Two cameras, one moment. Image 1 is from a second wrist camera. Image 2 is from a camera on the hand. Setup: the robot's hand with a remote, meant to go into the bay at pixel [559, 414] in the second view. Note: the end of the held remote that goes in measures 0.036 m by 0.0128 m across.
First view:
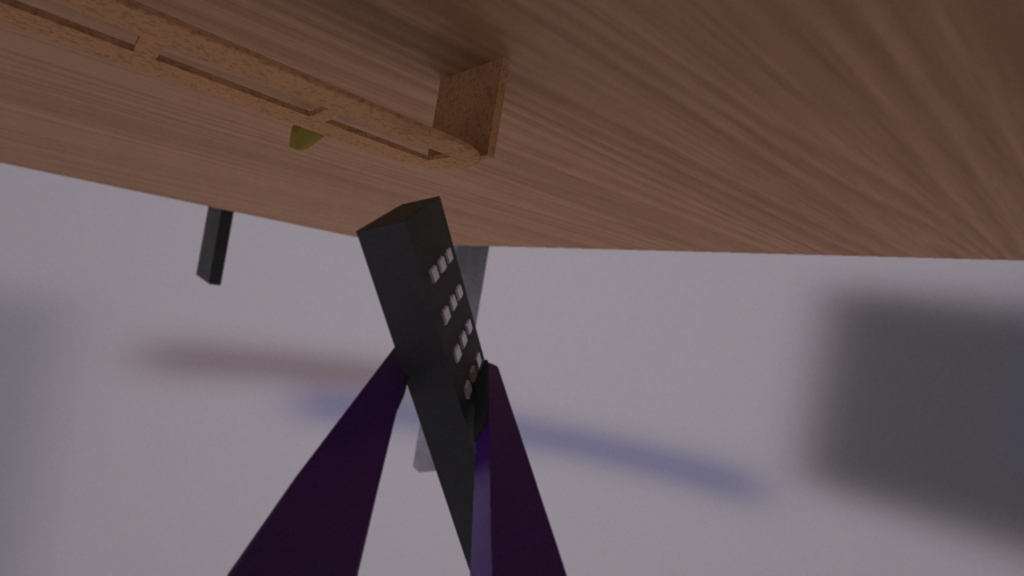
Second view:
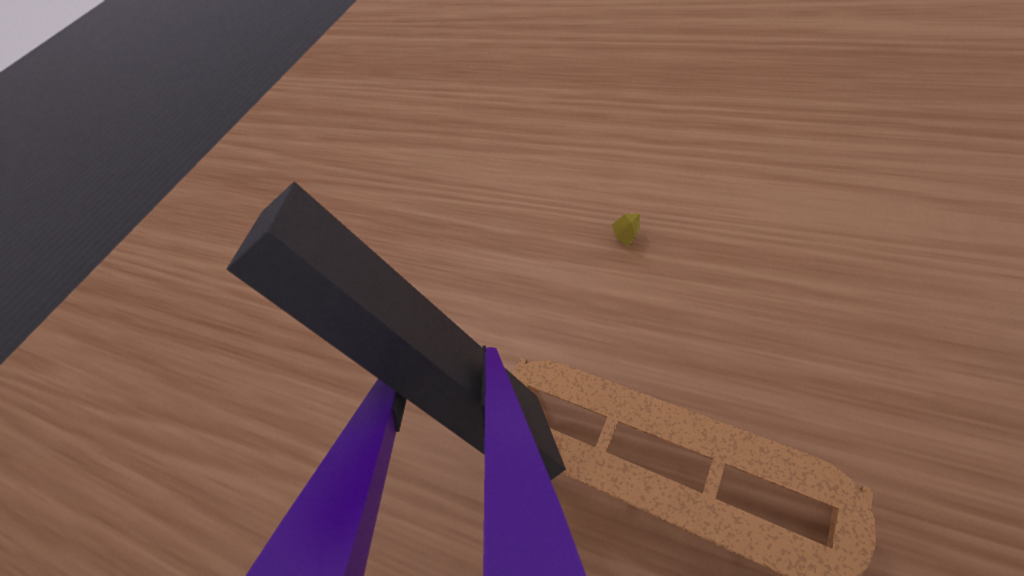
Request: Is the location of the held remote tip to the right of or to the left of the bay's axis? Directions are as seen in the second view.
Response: Left
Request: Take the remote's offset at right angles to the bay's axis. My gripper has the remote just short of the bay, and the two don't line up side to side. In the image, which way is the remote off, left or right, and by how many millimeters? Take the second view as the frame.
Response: Left, 11.6 mm
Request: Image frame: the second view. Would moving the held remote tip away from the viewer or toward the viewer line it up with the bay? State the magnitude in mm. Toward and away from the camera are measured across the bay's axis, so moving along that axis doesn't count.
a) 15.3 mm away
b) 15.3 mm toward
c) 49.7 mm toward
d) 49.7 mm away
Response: a
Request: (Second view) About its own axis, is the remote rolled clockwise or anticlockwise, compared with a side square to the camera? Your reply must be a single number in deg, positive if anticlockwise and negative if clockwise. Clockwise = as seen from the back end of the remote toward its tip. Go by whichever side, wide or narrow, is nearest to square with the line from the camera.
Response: -24
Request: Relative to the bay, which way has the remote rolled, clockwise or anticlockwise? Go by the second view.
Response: Clockwise
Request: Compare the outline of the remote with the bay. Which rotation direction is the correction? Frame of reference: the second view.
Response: Counterclockwise
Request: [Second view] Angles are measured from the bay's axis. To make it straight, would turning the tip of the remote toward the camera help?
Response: No
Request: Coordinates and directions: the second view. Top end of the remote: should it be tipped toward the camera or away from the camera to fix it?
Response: toward
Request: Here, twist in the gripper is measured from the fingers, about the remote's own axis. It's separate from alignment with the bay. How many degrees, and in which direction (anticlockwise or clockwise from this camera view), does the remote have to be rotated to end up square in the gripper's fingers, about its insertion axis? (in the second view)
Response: 13°, clockwise
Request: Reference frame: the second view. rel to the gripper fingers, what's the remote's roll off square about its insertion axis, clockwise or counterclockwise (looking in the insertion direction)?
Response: counterclockwise
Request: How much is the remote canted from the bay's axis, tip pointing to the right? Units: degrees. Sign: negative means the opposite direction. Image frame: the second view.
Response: 21
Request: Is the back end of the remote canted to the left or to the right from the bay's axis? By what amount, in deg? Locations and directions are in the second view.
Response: 21 degrees left
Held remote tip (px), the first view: (402, 211)
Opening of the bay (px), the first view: (390, 140)
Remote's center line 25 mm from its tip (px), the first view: (427, 294)
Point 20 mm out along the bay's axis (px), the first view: (379, 203)
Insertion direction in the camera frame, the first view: [0.16, -0.99, 0.02]
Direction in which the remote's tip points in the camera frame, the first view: [-0.22, -0.92, -0.31]
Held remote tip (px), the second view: (536, 440)
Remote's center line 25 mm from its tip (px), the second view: (493, 405)
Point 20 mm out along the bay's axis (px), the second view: (553, 395)
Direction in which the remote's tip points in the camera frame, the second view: [0.60, 0.62, 0.50]
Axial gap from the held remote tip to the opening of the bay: 23.3 mm
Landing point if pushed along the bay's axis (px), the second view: (545, 459)
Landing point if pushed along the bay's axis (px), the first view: (416, 129)
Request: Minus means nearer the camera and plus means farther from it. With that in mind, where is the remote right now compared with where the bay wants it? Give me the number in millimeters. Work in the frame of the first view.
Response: -18.0 mm
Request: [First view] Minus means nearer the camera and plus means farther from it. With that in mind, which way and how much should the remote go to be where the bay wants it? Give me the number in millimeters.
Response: +18.0 mm
